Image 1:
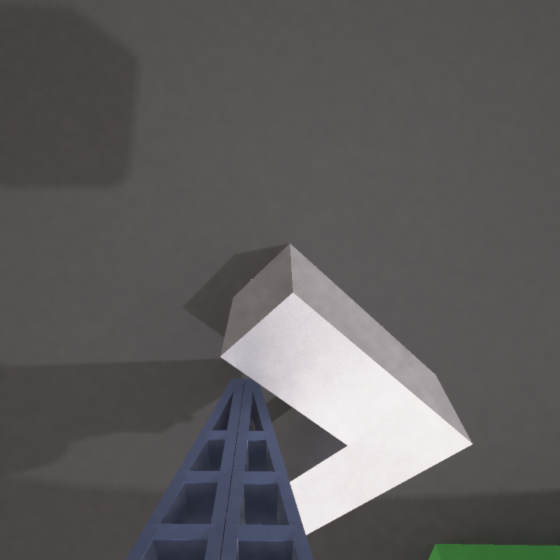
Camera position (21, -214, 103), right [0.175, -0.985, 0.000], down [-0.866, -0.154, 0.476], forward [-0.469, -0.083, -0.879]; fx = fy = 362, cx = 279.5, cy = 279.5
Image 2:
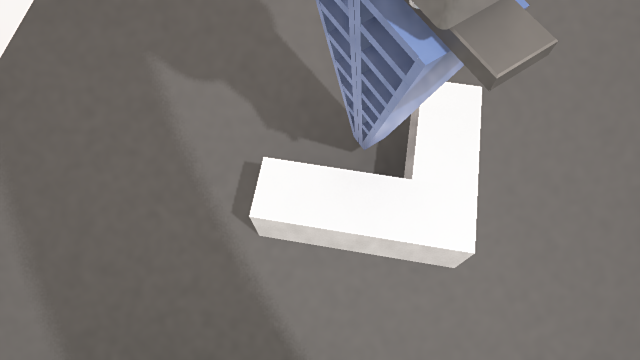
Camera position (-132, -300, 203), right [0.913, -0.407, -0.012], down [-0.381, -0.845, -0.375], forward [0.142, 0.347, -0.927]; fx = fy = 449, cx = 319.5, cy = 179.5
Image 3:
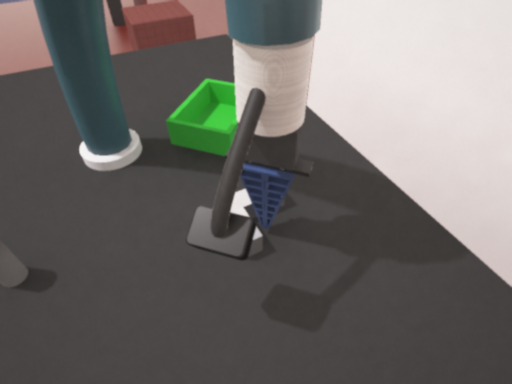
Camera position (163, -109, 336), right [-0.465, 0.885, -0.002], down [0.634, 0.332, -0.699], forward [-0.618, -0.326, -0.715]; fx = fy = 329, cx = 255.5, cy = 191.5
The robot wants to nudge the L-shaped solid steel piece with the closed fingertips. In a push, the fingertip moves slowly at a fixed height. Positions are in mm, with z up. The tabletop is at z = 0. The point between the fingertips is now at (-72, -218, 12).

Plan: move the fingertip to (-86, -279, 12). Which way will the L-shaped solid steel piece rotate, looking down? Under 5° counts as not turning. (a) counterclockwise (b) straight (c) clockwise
a
